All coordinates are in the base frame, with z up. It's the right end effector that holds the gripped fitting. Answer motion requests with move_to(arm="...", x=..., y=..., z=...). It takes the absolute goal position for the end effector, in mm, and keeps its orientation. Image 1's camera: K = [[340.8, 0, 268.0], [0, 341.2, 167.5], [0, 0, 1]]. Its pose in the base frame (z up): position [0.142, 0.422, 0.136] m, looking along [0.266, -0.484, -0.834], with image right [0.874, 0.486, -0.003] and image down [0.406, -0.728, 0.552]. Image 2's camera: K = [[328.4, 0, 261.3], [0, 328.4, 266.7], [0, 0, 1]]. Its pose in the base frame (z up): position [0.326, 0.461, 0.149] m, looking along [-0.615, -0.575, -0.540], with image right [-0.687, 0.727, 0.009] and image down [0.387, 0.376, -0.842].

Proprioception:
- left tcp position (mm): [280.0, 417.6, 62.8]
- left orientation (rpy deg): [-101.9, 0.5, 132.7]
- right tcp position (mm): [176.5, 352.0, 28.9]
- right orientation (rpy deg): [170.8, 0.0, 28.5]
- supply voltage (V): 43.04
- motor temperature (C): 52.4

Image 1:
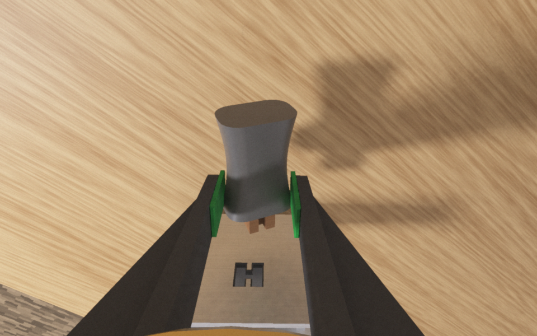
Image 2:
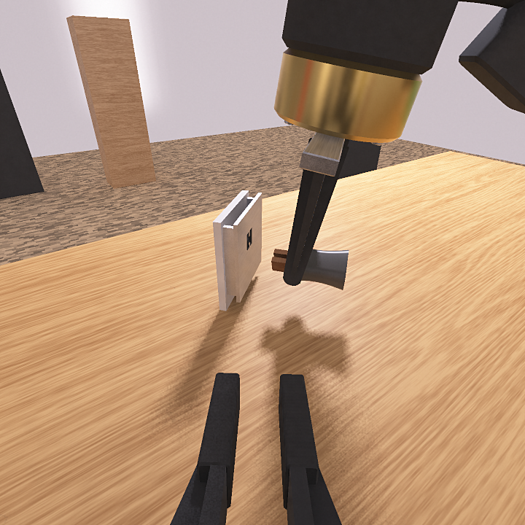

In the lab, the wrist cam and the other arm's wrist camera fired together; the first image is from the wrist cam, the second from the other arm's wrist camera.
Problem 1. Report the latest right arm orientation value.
[170.8, 0.0, 28.5]
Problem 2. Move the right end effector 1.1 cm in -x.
move_to(arm="right", x=165.5, y=352.0, z=28.9)
